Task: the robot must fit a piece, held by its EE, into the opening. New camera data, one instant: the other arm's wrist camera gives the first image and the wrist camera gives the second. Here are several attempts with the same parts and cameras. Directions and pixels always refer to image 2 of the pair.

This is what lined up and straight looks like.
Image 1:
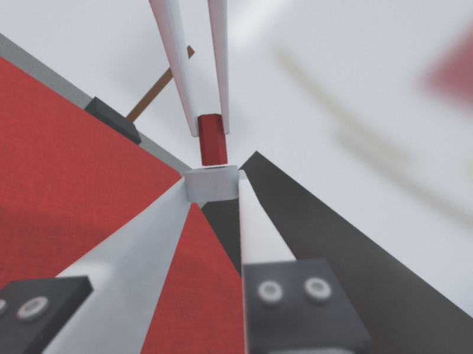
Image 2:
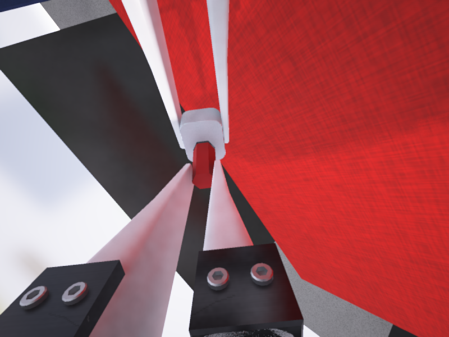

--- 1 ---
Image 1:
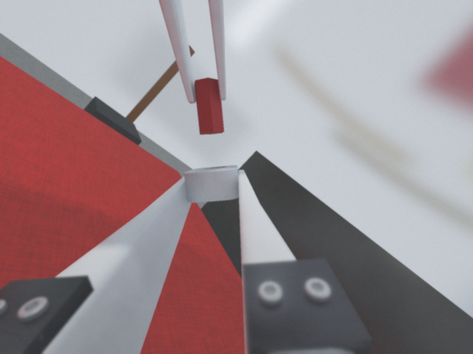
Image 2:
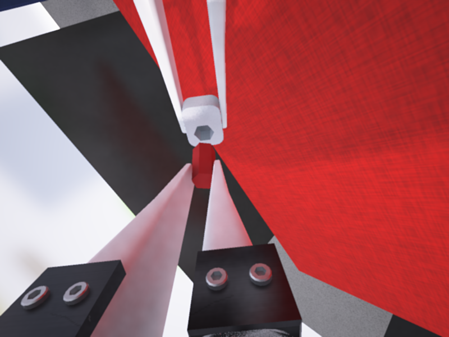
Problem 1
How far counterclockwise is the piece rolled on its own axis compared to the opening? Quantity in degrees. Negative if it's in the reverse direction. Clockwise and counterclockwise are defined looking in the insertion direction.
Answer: -16

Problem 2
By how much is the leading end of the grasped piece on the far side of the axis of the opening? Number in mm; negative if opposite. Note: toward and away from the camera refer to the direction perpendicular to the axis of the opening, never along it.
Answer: 0.0

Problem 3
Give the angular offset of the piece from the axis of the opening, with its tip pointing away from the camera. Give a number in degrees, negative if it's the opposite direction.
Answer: 0
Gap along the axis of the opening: 23.3 mm

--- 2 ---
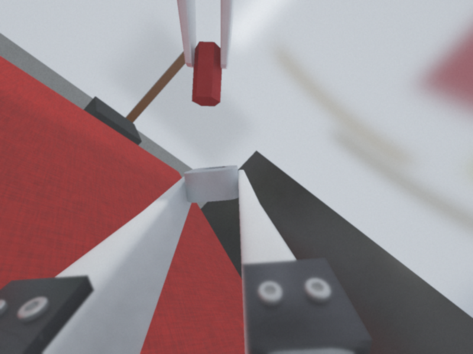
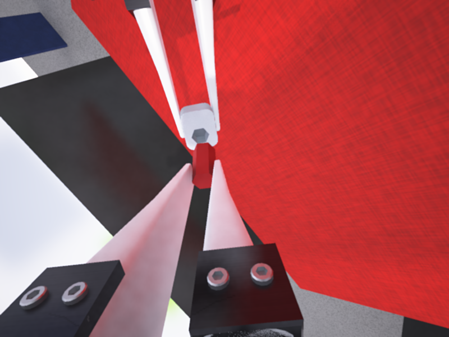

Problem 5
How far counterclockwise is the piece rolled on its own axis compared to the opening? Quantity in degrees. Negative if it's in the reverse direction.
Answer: 0

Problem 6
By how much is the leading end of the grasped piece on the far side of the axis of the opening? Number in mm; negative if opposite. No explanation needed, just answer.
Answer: -8.4

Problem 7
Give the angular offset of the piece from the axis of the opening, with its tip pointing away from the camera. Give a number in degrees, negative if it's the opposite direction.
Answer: -9
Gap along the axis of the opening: 41.9 mm
